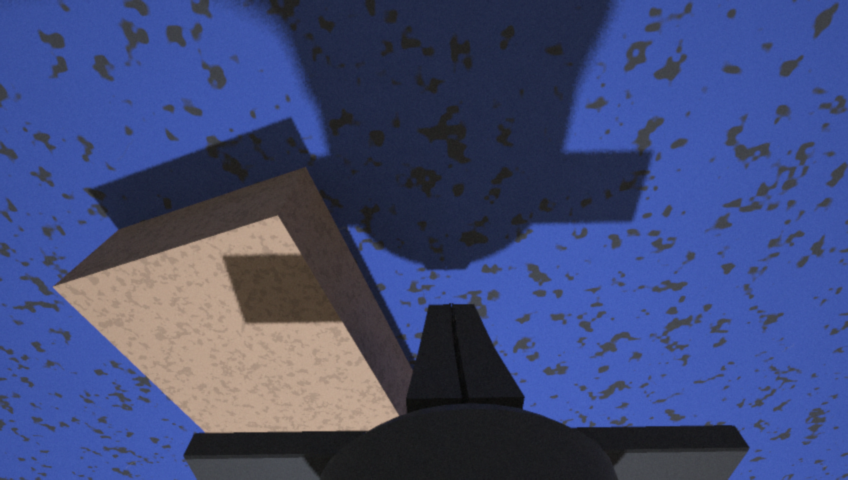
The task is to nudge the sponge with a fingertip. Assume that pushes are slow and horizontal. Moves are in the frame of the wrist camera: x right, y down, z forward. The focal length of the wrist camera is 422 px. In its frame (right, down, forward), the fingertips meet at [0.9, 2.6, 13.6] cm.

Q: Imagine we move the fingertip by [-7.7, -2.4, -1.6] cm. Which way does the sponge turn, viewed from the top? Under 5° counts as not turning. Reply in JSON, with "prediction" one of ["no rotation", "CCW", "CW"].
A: {"prediction": "CCW"}
